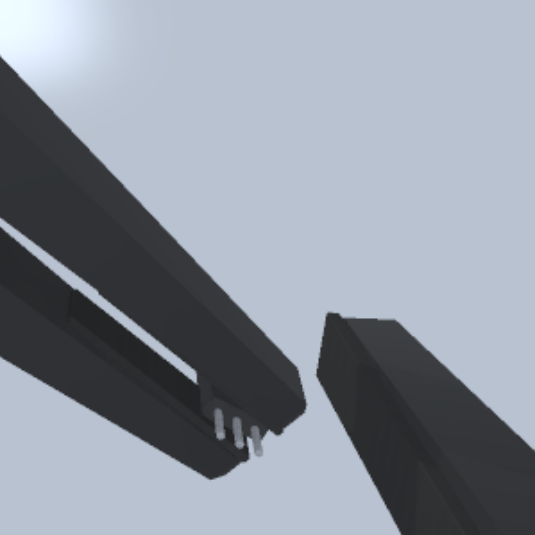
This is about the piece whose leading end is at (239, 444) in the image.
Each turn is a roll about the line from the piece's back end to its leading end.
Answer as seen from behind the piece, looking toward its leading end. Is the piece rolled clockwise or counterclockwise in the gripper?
Clockwise

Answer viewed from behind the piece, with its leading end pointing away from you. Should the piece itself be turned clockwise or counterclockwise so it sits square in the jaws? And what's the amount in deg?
16 degrees counterclockwise

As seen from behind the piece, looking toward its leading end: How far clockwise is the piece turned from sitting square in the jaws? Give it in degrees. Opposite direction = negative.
16

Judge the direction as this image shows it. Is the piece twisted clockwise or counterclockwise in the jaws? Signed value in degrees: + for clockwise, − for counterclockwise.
-16
